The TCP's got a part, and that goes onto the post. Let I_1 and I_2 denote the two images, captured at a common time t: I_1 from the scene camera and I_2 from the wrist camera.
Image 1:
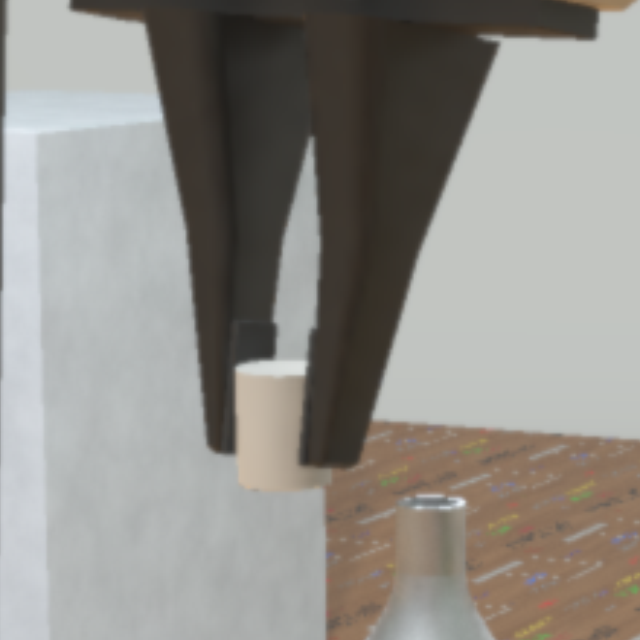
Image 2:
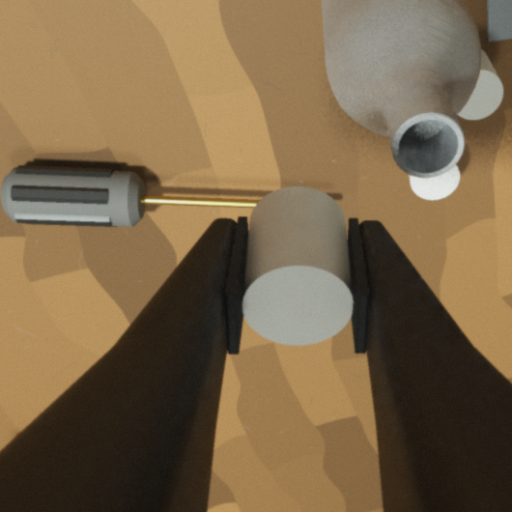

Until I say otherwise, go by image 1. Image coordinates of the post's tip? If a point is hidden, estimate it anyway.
(430, 502)
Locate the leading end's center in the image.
(285, 482)
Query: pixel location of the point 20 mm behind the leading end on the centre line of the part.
(282, 381)
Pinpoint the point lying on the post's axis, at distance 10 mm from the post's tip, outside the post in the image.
(430, 451)
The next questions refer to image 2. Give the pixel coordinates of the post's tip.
(428, 147)
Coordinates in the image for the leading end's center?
(297, 225)
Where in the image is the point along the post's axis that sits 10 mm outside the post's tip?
(436, 175)
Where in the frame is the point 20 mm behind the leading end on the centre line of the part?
(298, 296)
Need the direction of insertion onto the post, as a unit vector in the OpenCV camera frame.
[-0.07, -0.62, 0.78]
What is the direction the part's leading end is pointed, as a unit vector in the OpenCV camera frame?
[-0.08, -0.64, 0.76]
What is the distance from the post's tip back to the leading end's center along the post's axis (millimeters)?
3.2 mm
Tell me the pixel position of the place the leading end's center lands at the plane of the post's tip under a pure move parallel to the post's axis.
(297, 216)
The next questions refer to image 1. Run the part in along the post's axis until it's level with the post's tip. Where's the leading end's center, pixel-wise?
(285, 498)
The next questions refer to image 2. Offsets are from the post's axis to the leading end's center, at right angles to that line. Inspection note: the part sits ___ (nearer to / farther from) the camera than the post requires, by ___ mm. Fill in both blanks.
Farther from, 11.6 mm
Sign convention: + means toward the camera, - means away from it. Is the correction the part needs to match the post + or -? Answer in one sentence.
The correction is +.
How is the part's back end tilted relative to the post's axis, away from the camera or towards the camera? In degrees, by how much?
away, 2 degrees
